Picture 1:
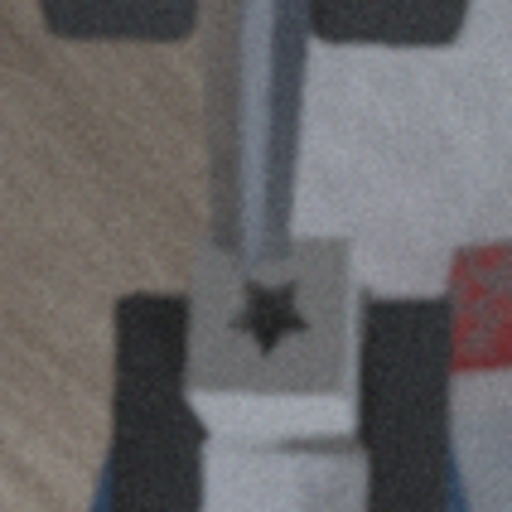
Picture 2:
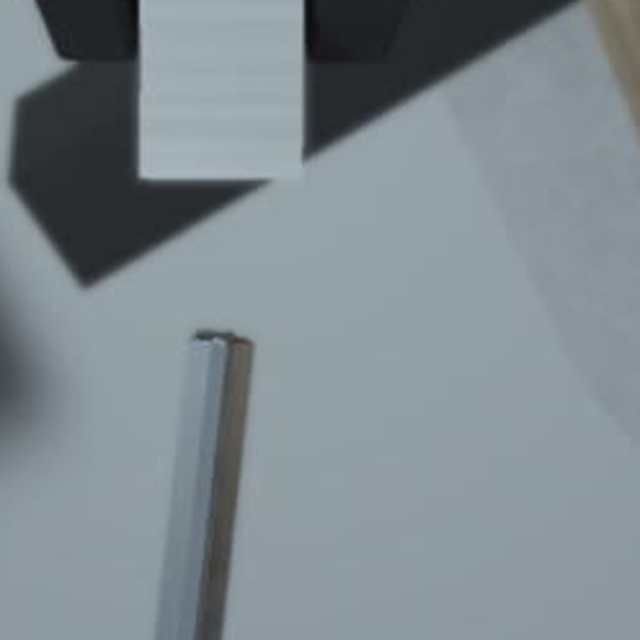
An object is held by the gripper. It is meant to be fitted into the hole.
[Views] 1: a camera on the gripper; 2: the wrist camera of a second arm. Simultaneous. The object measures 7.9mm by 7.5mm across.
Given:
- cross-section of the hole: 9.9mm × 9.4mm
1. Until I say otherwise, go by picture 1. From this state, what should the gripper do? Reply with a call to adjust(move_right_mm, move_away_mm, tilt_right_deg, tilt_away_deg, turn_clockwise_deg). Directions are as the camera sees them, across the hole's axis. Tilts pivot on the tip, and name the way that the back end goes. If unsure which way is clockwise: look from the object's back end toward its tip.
adjust(-0.8, -2.3, -6, 2, -10)
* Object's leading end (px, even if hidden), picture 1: [252, 243]
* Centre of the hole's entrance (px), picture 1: [269, 314]
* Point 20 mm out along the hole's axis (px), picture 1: [250, 263]
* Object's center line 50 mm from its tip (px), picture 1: [257, 50]
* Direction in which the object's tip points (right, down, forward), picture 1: [-0.03, 0.38, 0.92]
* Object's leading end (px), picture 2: [220, 334]
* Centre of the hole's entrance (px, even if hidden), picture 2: [220, 175]
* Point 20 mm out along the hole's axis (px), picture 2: [219, 351]
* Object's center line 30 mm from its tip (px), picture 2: [190, 598]
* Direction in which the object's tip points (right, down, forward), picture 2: [0.11, -0.99, 0.05]
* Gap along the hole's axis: 18.6 mm
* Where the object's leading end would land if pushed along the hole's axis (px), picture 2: [221, 174]
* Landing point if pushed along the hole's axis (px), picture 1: [269, 292]
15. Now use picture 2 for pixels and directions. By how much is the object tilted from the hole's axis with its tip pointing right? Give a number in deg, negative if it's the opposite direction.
6.2
